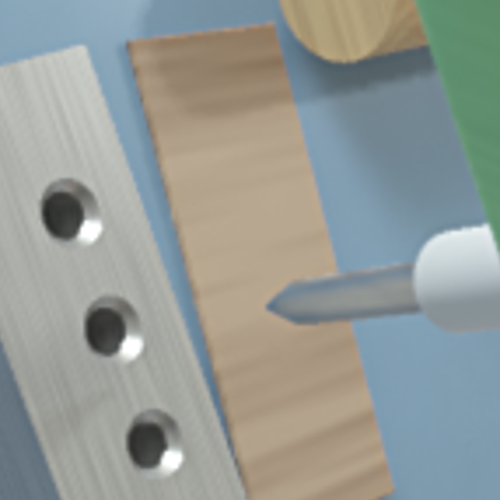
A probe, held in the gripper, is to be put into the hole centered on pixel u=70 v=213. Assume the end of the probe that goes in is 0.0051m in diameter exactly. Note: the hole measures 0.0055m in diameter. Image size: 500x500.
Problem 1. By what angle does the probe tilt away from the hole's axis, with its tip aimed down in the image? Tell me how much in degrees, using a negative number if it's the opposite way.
-1

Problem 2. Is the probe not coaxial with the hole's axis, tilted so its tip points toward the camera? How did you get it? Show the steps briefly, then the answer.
If it were straight, the probe would be seen about 43° from end-on
It's seen about 28° from end-on
Its tail end leans 43 - 28 = 15° toward the camera, so its tip points away from the camera
=> No

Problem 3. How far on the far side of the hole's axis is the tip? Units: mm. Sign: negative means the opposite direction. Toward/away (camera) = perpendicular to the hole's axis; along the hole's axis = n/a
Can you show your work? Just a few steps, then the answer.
Tip at (268, 306), hole at (70, 213)
Gap along the axis ≈ 10.6 mm
Pushed straight in, it lands at (205, 319)
Its miss has a component of 105.6 px away from the camera
Scale that way ≈ 7.06 px/mm
Offset = 105.6 / 7.06 = 15.0 mm
=> 15.0
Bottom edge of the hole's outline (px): (76, 238)
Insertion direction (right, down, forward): [-0.80, 0.15, 0.58]
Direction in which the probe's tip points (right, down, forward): [-0.63, 0.09, 0.77]
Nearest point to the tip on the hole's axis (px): (133, 196)
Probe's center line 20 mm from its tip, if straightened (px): (398, 281)
